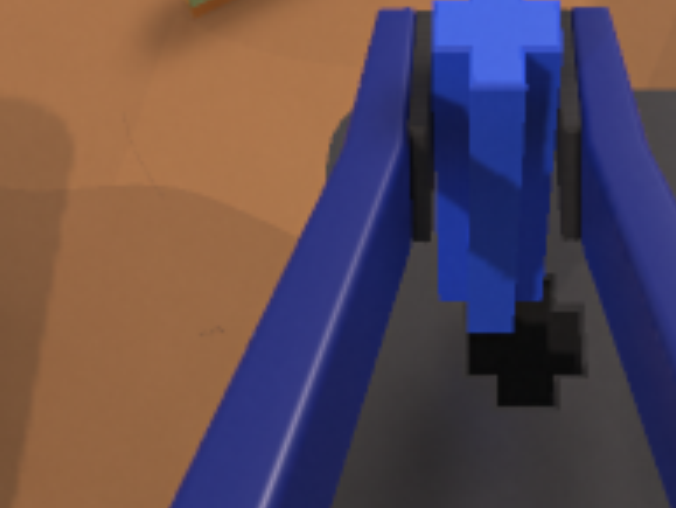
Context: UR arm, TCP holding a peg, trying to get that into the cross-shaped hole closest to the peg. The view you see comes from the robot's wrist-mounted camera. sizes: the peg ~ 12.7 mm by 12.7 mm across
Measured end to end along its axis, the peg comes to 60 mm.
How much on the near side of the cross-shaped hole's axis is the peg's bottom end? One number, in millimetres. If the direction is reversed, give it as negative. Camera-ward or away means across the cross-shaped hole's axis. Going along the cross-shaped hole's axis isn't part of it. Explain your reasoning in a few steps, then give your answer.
Leading end at (490, 278), cross-shaped hole at (524, 340)
Gap along the axis ≈ 10.4 mm
Pushed straight in, it lands at (489, 311)
Its miss has a component of 26.8 px to the far side
Scale that way ≈ 8.55 px/mm
Offset = 26.8 / 8.55 = 3.1 mm
So: -3.1

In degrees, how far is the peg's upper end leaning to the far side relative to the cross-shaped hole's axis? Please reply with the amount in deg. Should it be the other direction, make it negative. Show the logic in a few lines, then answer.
If it were straight, the peg would be seen about 21° from end-on
It's seen about 21° from end-on
Its upper end leans 21 - 21 = 0°
So: 0

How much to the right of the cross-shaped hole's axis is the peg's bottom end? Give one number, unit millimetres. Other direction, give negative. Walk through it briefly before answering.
Leading end at (490, 278), cross-shaped hole at (524, 340)
Gap along the axis ≈ 10.4 mm
Pushed straight in, it lands at (489, 311)
Its miss has a component of 35.1 px left
Scale that way ≈ 7.73 px/mm
Offset = 35.1 / 7.73 = 4.5 mm
So: -4.5
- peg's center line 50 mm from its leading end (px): (495, 76)
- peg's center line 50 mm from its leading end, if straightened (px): (490, 76)
